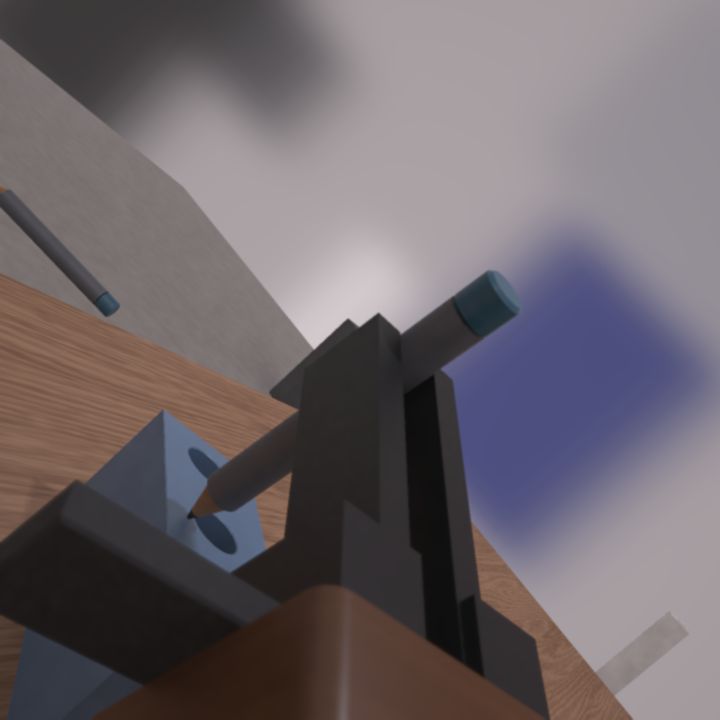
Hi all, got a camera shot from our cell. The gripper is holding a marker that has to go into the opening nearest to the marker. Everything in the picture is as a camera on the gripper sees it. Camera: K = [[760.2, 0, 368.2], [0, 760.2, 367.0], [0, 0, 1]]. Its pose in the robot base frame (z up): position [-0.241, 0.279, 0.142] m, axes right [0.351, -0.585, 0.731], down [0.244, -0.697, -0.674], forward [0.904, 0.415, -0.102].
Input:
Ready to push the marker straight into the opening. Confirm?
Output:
Not yet. Tilt the marker's tail end 6.0° up in the image and 18.9° away from the camera, pivoting on its leading end. Move the marker 7.9 mm down in the image and 9.1 mm away from the camera. Then slide it straight in.
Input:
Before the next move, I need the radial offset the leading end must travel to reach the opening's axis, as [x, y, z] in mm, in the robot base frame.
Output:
[11.6, -3.5, 0.0]
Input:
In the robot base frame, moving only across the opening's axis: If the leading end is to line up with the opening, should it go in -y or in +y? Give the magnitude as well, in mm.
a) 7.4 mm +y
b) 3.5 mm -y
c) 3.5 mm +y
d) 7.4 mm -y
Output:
b
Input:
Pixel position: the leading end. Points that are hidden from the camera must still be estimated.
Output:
[188, 517]
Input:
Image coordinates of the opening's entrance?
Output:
[216, 530]
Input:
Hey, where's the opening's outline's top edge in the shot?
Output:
[196, 508]
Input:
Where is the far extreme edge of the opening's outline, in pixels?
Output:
[224, 522]
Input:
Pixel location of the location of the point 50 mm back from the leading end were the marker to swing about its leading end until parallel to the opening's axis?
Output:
[320, 395]
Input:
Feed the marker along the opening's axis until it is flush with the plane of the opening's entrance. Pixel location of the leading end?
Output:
[187, 518]
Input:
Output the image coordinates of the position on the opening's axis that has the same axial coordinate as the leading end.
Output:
[217, 529]
